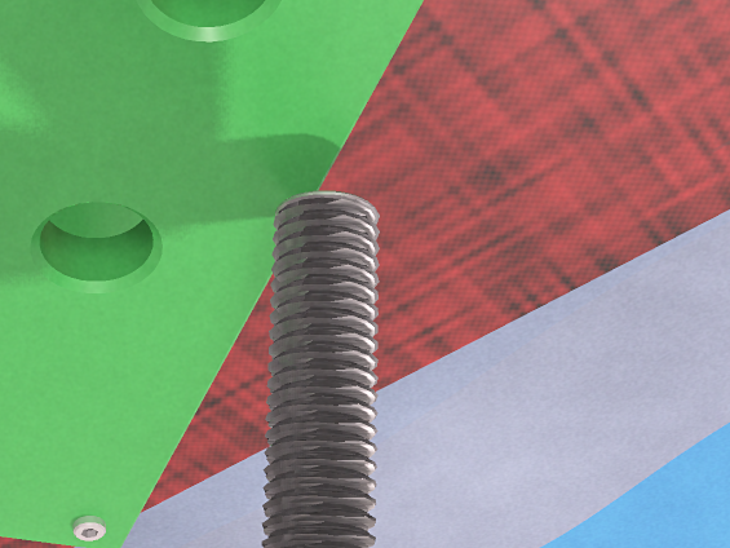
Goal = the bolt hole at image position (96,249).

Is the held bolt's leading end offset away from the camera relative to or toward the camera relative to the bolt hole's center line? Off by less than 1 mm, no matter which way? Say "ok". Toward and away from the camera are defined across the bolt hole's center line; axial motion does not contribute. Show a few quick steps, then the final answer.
Tip at [326, 211], bolt hole at [96, 249]
Gap along the axis ≈ 3.9 mm
Pushed straight in, it lands at [321, 183]
Its miss has a component of 45.9 px toward the camera
Scale that way ≈ 7.28 px/mm
Offset = 45.9 / 7.28 = 6.3 mm
Final answer: toward

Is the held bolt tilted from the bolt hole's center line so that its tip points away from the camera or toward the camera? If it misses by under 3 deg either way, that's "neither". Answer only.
toward

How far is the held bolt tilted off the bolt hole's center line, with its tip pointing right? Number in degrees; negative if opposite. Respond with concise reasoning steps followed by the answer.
Tip at [326, 211]
20 mm back along its center line: [321, 416]
If it were straight, that would be at [355, 377]
The difference has a component of 31.5 px left
At about 11.56 px/mm, that's 31.5 / 11.56 = 2.7 mm
Its back end leans asin(2.7 / 20) = 8° that way, so its tip points right
Final answer: +8

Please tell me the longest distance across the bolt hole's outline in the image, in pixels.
114 px

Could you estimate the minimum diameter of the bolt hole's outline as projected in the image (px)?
79 px

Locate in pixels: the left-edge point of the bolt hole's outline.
[40, 254]

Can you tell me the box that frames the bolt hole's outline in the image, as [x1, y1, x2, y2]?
[39, 208, 153, 287]

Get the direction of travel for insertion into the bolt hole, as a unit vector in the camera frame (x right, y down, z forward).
[-0.07, -0.72, 0.69]

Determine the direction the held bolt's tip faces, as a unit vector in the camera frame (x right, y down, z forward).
[0.05, -0.92, 0.40]

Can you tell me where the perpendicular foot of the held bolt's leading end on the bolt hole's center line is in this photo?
[97, 278]

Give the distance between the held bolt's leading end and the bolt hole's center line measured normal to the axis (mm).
23.3 mm
